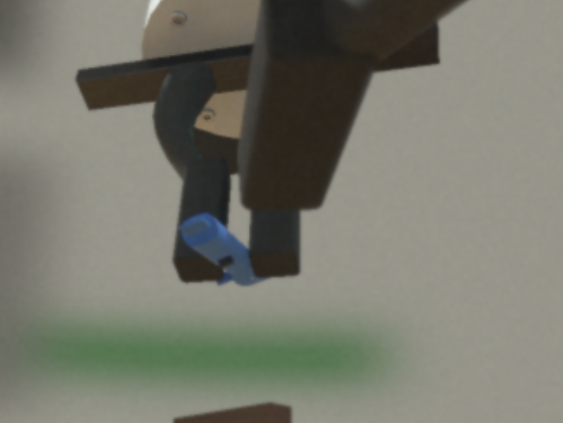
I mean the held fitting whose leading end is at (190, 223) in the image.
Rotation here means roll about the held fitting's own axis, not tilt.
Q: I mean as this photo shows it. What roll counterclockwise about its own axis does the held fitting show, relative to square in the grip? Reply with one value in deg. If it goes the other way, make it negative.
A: +18
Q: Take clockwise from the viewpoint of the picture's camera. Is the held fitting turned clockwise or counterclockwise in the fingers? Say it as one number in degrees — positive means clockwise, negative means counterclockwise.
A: -18
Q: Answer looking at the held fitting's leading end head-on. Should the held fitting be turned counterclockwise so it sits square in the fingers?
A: No
